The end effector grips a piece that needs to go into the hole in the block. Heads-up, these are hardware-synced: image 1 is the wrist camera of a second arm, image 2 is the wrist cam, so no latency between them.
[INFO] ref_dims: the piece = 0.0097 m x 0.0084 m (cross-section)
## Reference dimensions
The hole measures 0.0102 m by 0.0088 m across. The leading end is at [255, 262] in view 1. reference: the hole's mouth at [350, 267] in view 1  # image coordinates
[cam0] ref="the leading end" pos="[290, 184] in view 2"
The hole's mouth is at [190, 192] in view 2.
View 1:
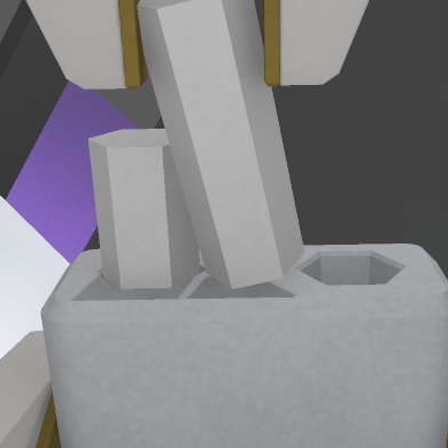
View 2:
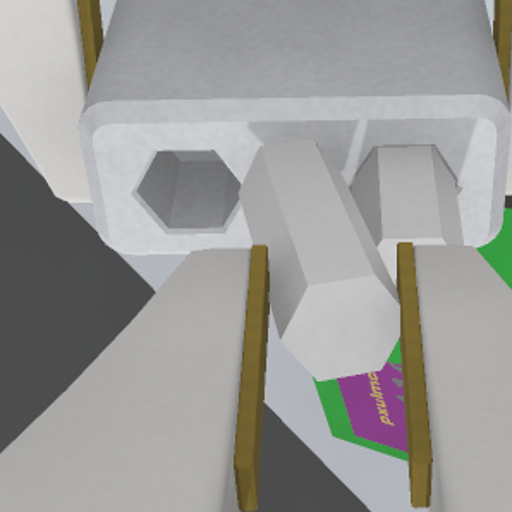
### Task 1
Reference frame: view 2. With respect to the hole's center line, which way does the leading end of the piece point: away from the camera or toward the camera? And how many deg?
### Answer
11 degrees away
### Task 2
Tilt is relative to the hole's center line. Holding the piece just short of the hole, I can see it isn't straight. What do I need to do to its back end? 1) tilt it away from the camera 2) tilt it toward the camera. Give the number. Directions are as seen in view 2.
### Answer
1
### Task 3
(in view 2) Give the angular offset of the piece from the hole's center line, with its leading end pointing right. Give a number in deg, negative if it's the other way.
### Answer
-10
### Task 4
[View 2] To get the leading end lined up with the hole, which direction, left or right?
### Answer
left
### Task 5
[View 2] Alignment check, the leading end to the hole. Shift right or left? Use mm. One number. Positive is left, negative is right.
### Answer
9.1
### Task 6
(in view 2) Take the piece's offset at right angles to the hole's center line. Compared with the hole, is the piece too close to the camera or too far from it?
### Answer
Too close
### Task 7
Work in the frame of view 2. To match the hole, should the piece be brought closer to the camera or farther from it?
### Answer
Farther
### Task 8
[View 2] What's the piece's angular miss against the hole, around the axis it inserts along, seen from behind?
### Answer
2 degrees counterclockwise
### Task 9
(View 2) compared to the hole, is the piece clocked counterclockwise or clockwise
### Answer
counterclockwise
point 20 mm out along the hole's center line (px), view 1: [358, 52]
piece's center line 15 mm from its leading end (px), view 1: [218, 112]
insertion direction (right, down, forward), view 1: [0.02, 0.90, 0.44]
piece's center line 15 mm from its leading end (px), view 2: [320, 263]
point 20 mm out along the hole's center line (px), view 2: [167, 338]
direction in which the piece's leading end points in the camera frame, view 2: [-0.20, -0.50, 0.84]
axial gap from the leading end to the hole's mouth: 1.3 mm
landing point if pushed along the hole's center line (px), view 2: [291, 176]
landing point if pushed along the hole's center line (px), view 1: [255, 274]
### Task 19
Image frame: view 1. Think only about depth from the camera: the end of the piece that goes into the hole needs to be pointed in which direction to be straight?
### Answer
Toward the camera
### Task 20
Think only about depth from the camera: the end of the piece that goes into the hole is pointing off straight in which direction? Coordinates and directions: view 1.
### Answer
Away from the camera
